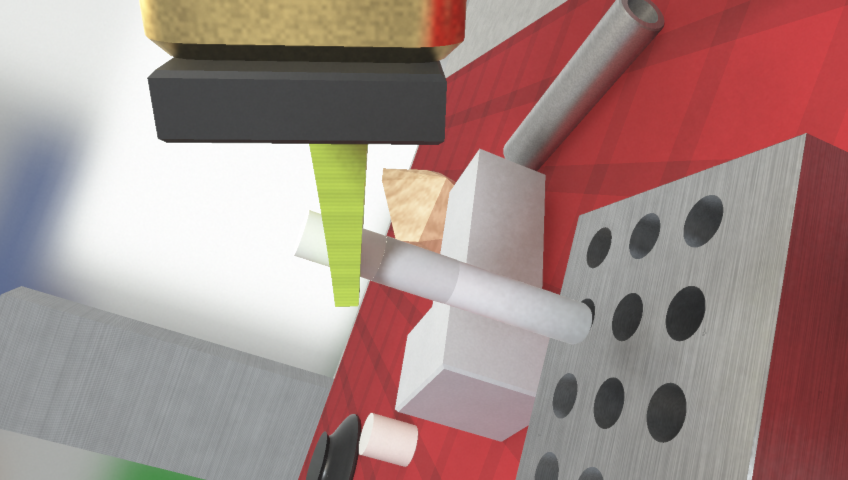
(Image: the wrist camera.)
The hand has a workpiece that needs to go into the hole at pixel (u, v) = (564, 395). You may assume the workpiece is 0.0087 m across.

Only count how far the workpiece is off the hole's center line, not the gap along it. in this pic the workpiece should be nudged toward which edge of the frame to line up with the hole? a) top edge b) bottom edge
b
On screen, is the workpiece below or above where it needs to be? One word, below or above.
above
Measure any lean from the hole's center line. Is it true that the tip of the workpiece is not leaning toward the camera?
Yes
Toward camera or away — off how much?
7.8 mm toward the camera.
